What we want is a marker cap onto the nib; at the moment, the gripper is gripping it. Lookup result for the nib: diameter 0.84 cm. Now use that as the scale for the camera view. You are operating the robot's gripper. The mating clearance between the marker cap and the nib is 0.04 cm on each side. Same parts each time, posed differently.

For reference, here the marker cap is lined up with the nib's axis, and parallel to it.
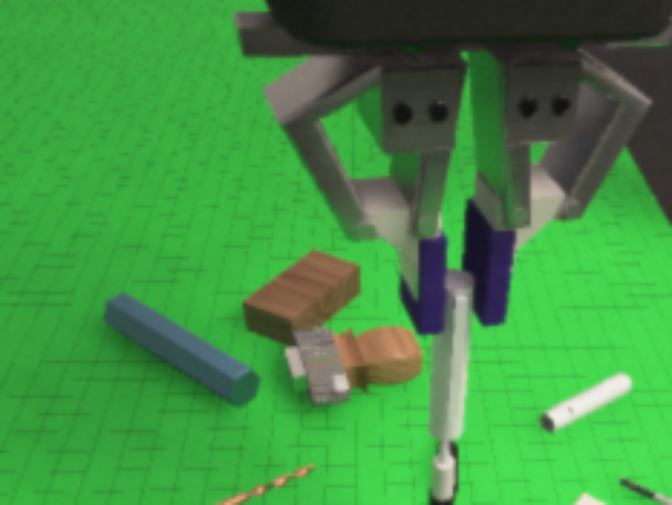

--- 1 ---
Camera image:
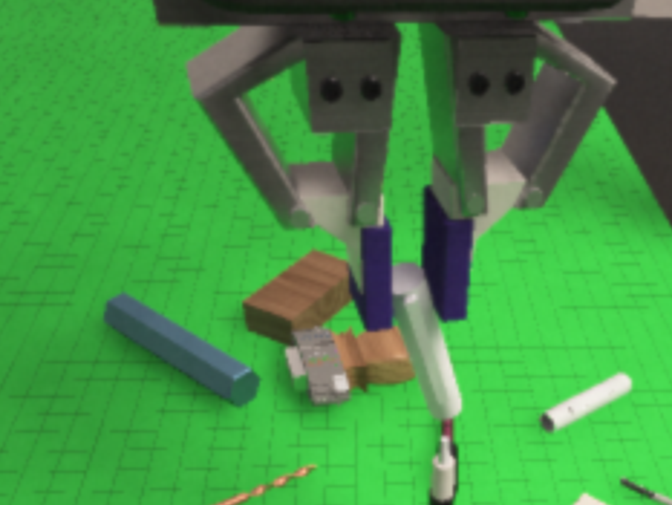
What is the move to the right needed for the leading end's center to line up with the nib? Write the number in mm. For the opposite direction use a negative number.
+1

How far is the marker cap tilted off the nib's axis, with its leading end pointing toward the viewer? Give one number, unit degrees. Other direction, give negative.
-13.6

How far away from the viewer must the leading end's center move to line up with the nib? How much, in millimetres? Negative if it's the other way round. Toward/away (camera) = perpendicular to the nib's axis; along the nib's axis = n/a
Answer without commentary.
-1

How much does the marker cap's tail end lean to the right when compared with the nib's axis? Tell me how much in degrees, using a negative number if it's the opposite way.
-13.4
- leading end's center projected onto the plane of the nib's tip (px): (443, 436)

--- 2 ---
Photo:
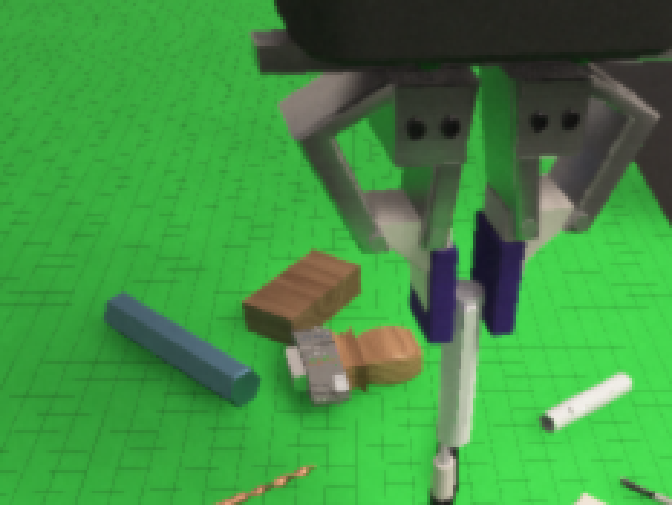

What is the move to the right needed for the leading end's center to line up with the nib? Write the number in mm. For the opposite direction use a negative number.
-3

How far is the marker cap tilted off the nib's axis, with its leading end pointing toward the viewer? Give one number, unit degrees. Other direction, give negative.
0.0

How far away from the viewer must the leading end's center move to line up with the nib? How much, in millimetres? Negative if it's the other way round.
0

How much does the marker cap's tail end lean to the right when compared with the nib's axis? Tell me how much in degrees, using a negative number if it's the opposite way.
0.0
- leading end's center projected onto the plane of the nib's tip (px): (453, 439)

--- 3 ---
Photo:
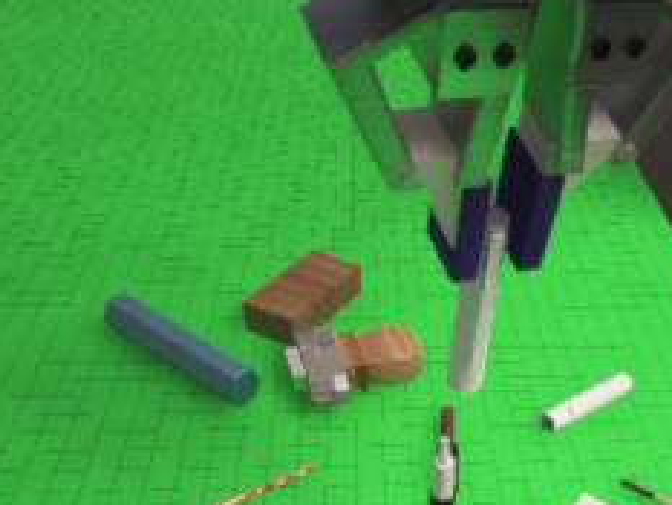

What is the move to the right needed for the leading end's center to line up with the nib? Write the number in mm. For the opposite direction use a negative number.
-5

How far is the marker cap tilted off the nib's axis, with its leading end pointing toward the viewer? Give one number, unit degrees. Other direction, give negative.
-1.4

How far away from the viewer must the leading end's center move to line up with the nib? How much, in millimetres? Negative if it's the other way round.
-1

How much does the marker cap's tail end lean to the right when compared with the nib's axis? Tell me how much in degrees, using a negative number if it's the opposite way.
+3.4
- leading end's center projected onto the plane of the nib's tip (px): (458, 437)

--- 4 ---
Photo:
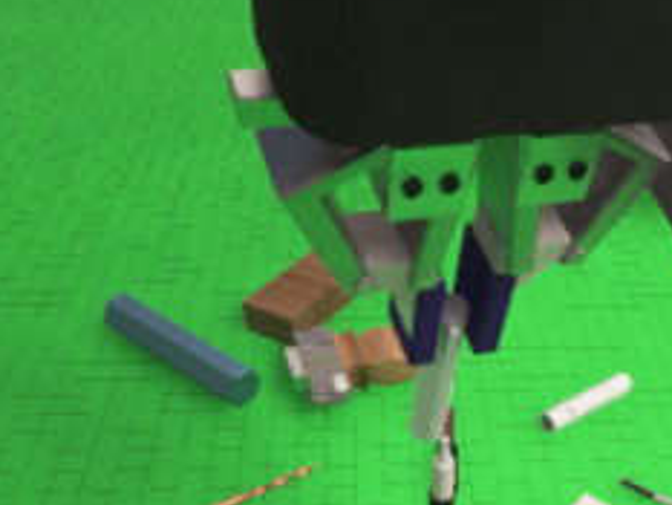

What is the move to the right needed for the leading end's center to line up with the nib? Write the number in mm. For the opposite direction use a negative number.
+6

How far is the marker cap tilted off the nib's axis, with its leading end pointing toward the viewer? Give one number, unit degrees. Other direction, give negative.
-12.5

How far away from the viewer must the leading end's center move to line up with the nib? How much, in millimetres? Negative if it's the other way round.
+1

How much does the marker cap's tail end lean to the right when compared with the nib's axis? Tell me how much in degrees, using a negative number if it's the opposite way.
+5.0
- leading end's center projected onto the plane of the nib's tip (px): (426, 439)

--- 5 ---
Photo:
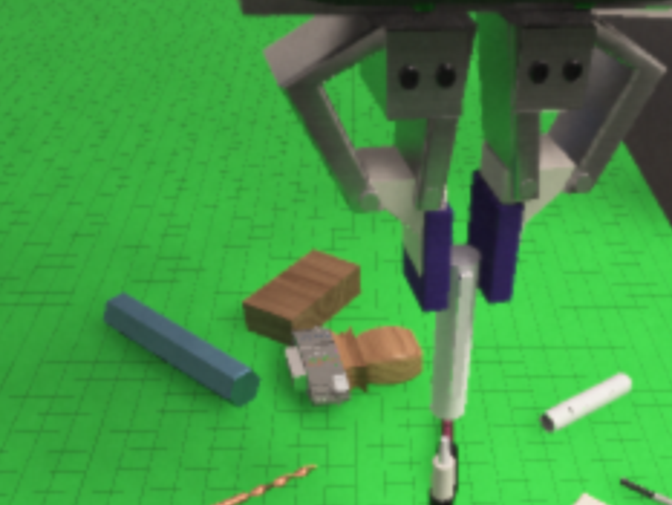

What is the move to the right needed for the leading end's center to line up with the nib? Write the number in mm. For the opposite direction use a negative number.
0

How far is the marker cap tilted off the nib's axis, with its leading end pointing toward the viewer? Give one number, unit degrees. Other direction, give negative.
-2.4

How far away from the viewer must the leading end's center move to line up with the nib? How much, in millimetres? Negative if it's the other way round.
-2

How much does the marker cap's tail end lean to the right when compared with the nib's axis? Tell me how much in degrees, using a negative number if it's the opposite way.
+0.9
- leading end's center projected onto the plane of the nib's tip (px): (445, 435)

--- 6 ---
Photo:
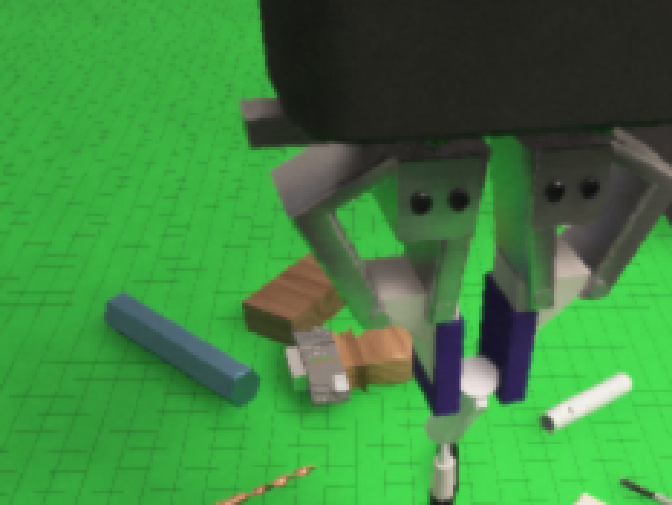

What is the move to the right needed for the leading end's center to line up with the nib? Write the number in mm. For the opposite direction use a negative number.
+2

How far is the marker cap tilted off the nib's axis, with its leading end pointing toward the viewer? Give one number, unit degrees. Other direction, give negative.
-33.9

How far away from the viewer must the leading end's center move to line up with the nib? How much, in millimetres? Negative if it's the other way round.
0

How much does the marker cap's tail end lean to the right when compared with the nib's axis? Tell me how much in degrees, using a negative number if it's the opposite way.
+9.1
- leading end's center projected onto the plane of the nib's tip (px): (440, 439)
